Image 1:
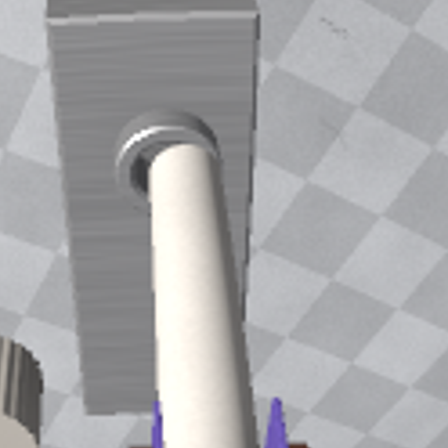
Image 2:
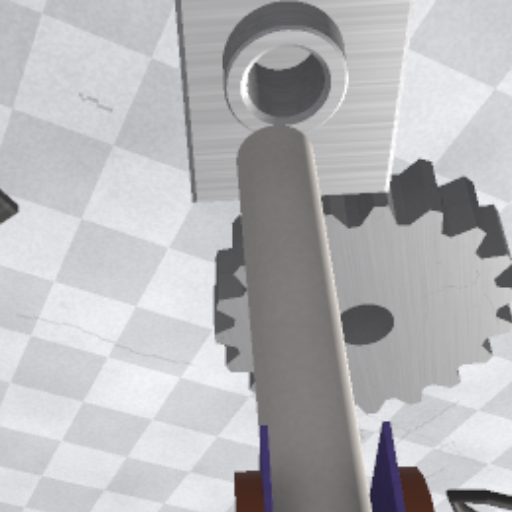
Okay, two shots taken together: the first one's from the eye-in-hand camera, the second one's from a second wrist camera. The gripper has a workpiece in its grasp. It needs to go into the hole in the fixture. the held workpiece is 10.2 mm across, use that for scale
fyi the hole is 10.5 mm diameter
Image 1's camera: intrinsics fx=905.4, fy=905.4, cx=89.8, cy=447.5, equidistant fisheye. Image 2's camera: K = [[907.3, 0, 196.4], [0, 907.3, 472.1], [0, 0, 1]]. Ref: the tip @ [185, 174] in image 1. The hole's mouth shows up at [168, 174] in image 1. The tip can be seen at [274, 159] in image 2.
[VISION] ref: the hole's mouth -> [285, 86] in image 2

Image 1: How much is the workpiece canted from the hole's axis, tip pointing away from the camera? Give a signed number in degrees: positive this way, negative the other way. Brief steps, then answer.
If it were straight, the workpiece would be seen about 32° from end-on
It's seen about 33° from end-on
Its tail end leans 33 - 32 = 1° away from the camera, so its tip points toward the camera
Final answer: -1

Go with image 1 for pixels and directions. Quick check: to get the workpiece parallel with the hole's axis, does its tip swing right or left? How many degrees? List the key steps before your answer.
Tip at [185, 174]
30 mm back along its center line: [198, 314]
If it were straight, that would be at [205, 308]
The difference has a component of 7.1 px left
At about 8.48 px/mm, that's 7.1 / 8.48 = 0.8 mm
Its tail end leans asin(0.8 / 30) = 2° that way, so its tip points right
Final answer: Left, 2°

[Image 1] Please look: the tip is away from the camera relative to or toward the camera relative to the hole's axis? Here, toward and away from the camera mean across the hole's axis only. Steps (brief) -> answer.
Image 1: tip at [185, 174], hole at [168, 174]
Image 2: tip at [274, 159], hole at [285, 86]
Let g be the gap along the axis, d the offset away from image 1's camera, and s the offset to the right in image 1
s ≈ 2.4 mm
In image 1 it looks 0.4 mm out along the axis: 0.52 g + 0.85 d - 0.01 s = 0.4
In image 2 it looks 8.7 mm out along the axis: 0.56 g - 0.83 d + 0.01 s = 8.7
Solving: g = 8.5 mm, d = -4.7 mm
Final answer: Toward
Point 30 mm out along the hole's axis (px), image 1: [183, 296]
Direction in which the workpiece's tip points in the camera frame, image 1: [0.03, -0.77, 0.64]
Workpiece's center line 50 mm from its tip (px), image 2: [312, 464]
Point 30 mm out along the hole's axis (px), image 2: [300, 242]
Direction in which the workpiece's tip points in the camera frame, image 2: [-0.03, -0.82, 0.58]
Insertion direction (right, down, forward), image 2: [0.00, -0.84, 0.55]
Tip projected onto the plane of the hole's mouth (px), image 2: [271, 119]
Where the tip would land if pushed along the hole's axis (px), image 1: [180, 146]

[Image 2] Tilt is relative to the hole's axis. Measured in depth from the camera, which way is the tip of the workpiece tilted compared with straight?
Away from the camera

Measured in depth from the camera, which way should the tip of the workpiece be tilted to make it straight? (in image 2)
Toward the camera
